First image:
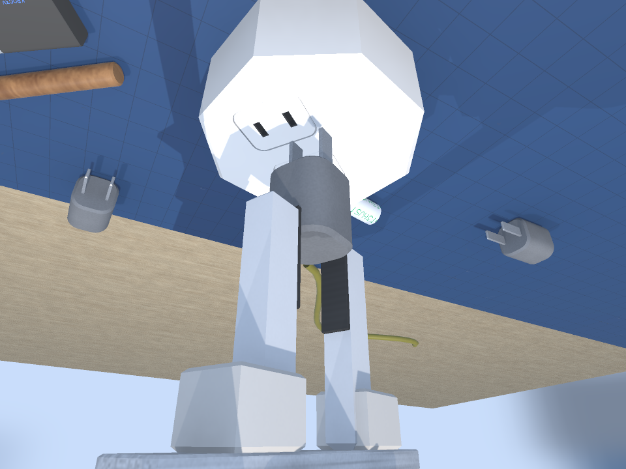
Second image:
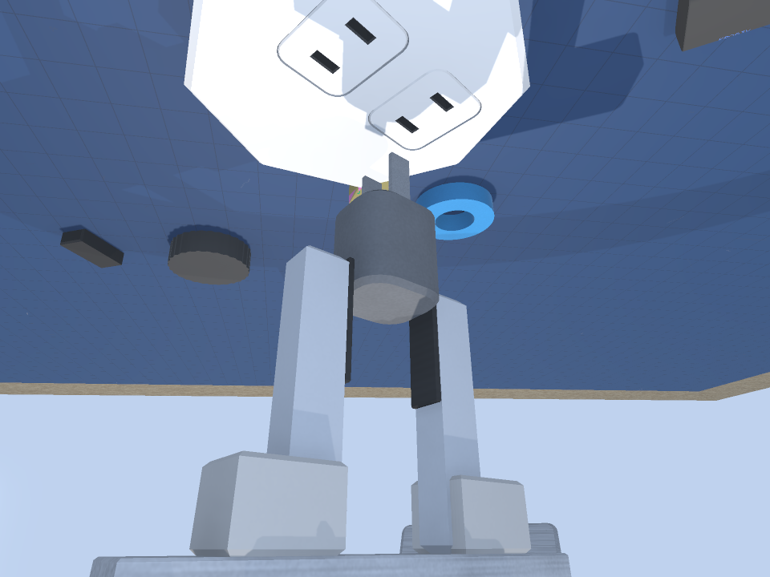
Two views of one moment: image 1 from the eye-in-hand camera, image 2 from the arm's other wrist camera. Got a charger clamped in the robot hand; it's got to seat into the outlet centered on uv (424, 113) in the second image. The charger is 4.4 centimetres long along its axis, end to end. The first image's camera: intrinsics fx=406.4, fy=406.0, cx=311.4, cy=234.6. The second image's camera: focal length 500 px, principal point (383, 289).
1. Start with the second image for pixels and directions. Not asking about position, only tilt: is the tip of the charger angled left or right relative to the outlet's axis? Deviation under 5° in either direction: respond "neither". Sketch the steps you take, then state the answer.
Tip at (385, 168)
30 mm back along its center line: (385, 256)
If it were straight, that would be at (388, 260)
The difference has a component of 2.6 px left
At about 3.74 px/mm, that's 2.6 / 3.74 = 0.7 mm
Its rear end leans asin(0.7 / 30) = 1° that way, so its tip points right
=> neither

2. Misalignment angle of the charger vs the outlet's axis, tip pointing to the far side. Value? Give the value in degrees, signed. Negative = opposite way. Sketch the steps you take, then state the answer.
If it were straight, the charger would be seen about 53° from end-on
It's seen about 49° from end-on
Its rear end leans 53 - 49 = 4° to the near side, so its tip points to the far side
=> 4

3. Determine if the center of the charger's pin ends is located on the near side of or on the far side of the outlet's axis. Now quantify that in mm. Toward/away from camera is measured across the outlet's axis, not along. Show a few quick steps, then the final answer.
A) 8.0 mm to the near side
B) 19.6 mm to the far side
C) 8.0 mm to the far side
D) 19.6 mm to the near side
The second image: tip at (385, 168), outlet at (424, 113)
The first image: tip at (310, 138), outlet at (275, 124)
Let g be the gap along the axis, d the offset away from the second image's camera, and s the offset to the right in the second image
s ≈ -12.2 mm
In the second image it looks 13.8 mm out along the axis: 0.74 g + 0.67 d + 0.04 s = 13.8
In the first image it looks 3.6 mm out along the axis: 0.69 g - 0.72 d - 0.08 s = 3.6
Solving: g = 12.1 mm, d = 8.0 mm
=> C

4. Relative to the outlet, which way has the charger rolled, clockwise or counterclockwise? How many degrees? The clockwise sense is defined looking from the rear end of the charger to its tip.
9° counterclockwise
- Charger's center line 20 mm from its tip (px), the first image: (310, 184)
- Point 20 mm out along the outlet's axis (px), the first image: (272, 163)
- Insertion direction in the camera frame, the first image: [0.01, -0.85, 0.52]
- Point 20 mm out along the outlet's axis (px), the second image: (428, 171)
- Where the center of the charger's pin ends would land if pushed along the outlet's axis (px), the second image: (383, 135)
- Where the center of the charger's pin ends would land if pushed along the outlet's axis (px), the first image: (310, 115)

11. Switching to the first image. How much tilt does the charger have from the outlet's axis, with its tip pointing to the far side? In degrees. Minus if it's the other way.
-4

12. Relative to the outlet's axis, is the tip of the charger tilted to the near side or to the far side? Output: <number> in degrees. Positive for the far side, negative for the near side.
-4
